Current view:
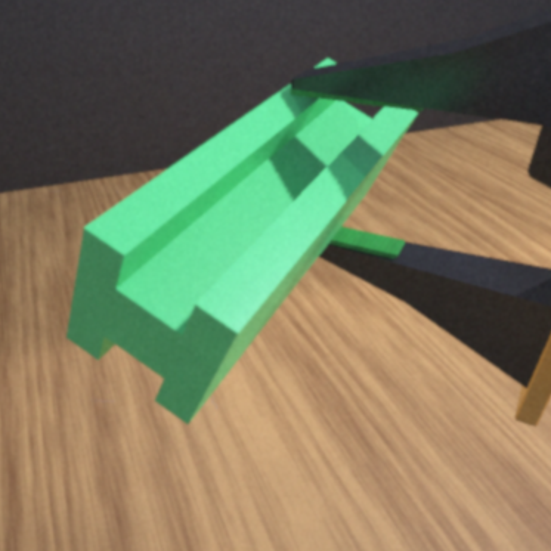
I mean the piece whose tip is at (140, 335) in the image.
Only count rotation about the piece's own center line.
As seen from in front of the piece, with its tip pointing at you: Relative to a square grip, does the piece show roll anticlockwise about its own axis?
no
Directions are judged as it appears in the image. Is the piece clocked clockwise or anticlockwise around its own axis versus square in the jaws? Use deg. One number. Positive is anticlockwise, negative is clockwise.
-23
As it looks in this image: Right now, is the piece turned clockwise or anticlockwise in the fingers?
clockwise
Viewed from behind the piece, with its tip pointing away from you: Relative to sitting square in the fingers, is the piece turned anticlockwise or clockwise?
anticlockwise
